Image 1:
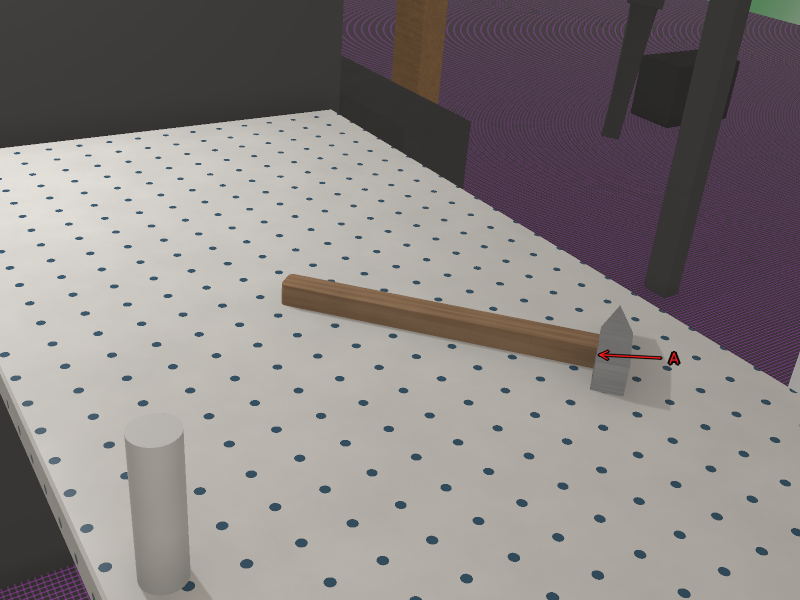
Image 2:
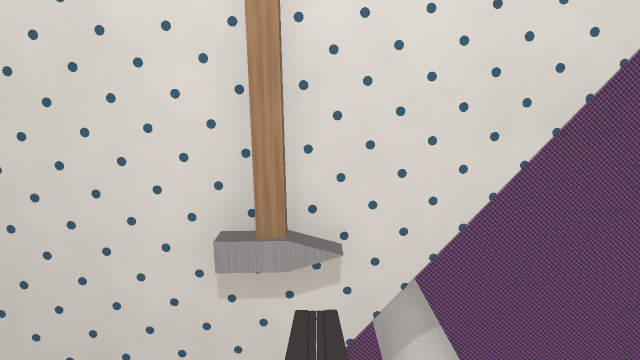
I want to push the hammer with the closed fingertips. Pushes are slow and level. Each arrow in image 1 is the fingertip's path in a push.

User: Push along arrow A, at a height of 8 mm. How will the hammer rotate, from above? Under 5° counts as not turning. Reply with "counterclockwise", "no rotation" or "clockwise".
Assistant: no rotation

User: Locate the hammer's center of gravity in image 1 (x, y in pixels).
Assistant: [585, 347]
